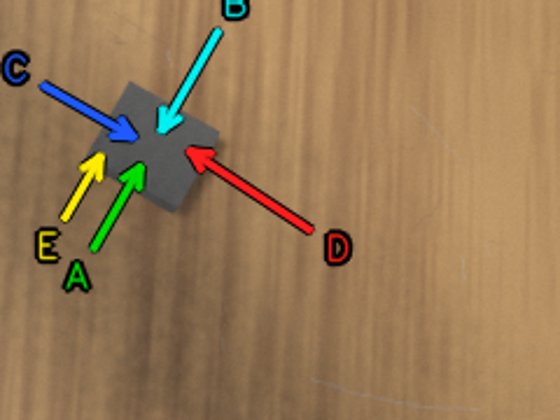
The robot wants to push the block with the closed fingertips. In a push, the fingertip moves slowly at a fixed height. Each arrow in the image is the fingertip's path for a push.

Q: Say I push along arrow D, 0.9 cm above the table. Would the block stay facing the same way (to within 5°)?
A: No.
